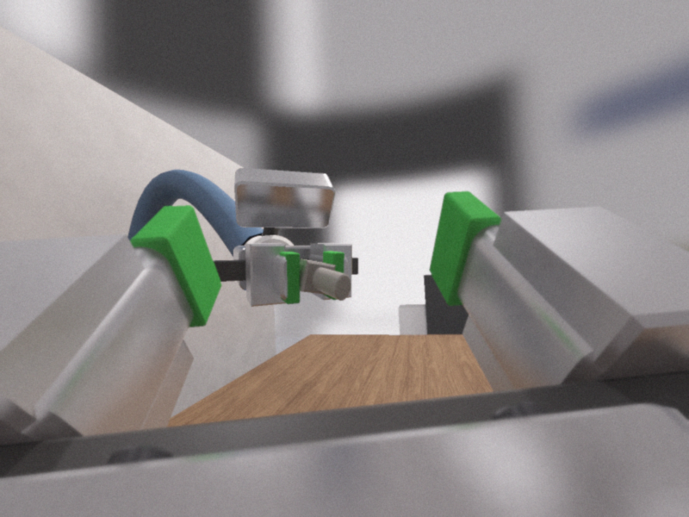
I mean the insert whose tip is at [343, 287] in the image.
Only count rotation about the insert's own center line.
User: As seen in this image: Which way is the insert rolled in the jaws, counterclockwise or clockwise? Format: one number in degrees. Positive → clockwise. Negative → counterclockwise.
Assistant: +10.9
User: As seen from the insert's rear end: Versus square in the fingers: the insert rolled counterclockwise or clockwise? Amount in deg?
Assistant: Counterclockwise, 10.9°
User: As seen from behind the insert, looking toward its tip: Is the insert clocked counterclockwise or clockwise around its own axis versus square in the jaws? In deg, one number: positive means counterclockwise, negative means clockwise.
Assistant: +10.9
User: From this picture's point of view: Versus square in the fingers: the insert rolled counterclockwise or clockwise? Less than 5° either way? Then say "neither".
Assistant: Clockwise
